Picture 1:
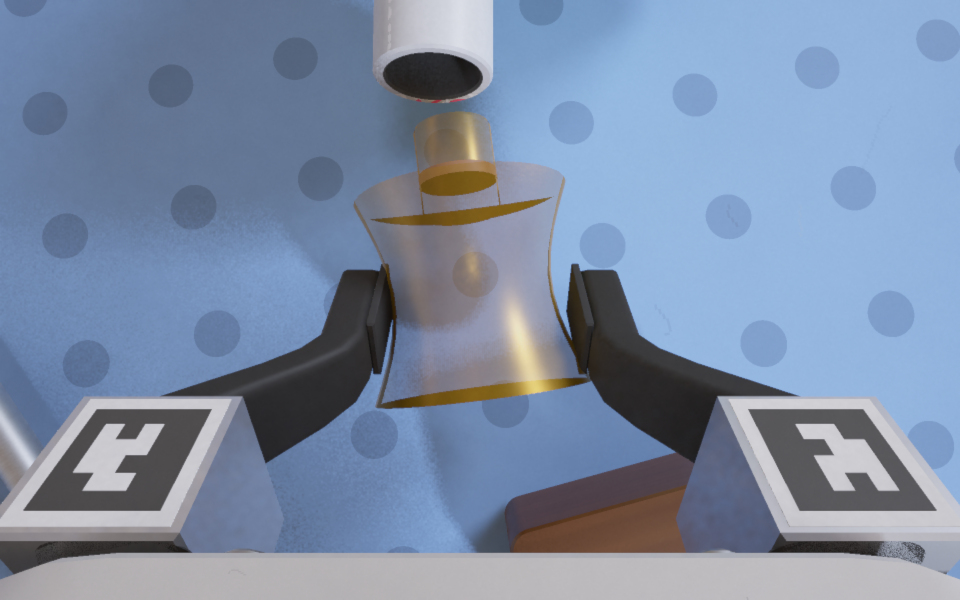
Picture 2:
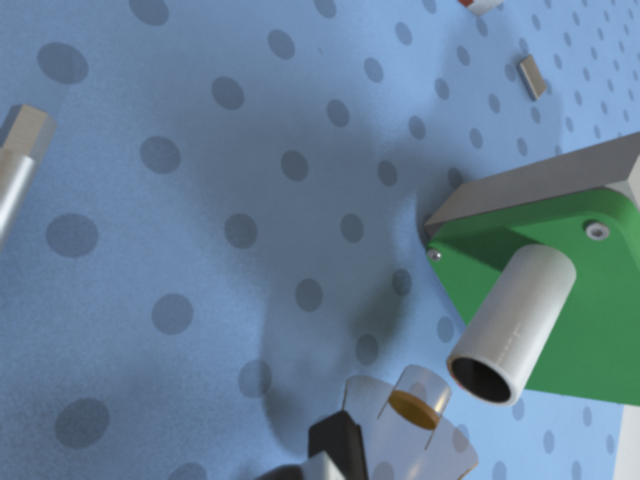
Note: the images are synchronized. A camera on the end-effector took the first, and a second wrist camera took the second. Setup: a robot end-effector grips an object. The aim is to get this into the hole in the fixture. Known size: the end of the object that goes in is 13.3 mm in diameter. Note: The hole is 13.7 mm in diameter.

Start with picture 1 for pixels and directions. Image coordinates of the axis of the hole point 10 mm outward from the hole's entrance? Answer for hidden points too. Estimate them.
[432, 145]
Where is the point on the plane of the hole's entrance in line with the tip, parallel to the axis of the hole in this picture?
[451, 122]
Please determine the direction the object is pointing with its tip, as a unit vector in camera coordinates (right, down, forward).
[-0.12, -0.99, 0.09]
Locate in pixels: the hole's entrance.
[433, 78]
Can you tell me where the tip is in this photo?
[451, 127]
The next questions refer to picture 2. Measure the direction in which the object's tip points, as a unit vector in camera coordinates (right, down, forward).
[0.55, -0.65, 0.52]
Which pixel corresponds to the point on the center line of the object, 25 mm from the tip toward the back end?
[382, 468]
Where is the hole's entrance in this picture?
[479, 380]
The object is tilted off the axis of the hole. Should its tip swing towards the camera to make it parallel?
no
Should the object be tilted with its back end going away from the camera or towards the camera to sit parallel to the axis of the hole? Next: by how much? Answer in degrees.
towards, 5 degrees
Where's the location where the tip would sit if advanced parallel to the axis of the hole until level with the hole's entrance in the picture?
[429, 377]
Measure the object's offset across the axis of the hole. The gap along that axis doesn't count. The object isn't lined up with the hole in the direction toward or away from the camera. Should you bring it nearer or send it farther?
Nearer
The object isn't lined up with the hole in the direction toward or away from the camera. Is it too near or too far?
Too far
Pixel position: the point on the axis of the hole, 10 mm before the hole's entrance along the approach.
[460, 413]
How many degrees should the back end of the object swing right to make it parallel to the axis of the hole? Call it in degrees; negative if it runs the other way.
-5
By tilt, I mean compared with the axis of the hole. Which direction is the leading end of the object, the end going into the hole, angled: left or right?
left
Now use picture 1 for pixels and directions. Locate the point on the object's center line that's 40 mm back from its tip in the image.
[480, 359]
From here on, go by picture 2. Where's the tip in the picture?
[428, 380]
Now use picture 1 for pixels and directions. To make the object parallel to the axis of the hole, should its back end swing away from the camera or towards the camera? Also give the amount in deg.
0 degrees
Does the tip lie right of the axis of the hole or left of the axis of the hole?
right
